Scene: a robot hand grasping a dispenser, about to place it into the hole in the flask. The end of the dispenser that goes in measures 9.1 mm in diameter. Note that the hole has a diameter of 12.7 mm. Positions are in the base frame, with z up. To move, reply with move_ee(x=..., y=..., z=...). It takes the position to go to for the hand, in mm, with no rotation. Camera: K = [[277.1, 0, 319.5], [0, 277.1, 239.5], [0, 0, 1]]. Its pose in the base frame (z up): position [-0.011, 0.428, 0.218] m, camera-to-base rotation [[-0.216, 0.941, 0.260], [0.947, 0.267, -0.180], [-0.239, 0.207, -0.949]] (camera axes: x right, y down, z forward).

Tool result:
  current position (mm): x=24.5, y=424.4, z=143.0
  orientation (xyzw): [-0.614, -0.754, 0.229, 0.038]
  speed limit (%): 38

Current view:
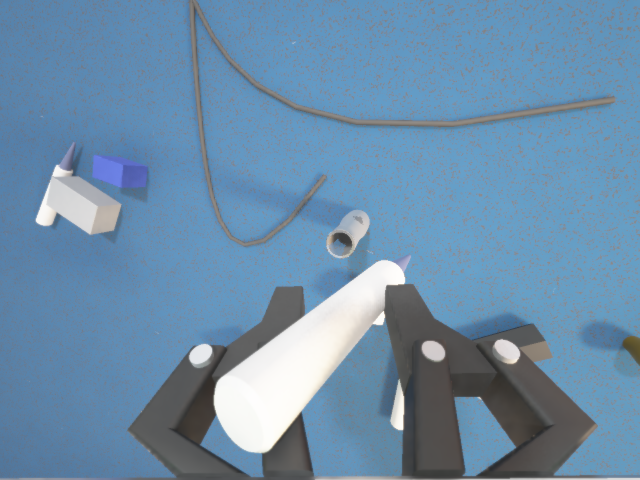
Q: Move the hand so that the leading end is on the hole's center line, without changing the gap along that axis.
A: move_ee(x=31.2, y=391.6, z=143.0)
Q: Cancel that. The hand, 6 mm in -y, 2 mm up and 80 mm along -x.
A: move_ee(x=-55.5, y=418.4, z=145.0)
